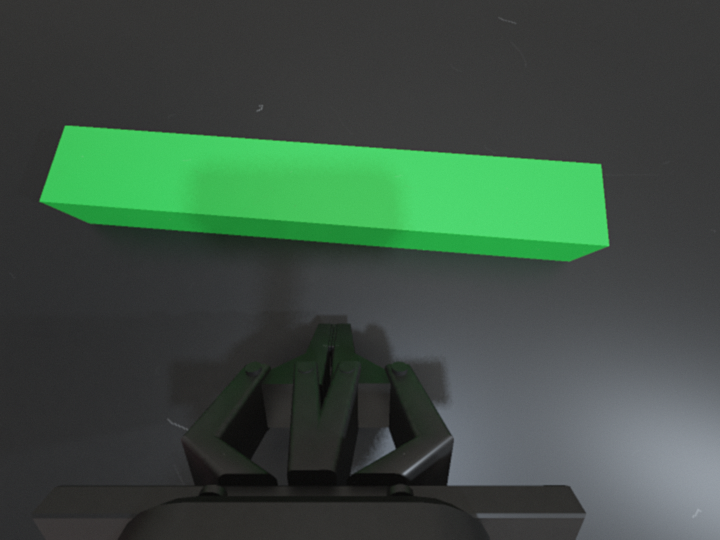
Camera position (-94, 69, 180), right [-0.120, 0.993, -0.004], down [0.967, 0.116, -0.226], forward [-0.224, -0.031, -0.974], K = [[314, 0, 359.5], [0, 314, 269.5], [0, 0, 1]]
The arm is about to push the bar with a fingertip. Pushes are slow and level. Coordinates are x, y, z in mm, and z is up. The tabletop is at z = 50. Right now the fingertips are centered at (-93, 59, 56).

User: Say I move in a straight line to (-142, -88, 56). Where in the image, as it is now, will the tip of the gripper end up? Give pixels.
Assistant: (16, 184)

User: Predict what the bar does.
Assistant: It slides along with almost no turn.

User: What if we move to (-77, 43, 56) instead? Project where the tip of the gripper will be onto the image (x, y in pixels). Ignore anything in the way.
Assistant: (287, 381)

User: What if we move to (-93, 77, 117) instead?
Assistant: (402, 353)

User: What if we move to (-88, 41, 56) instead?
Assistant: (287, 350)
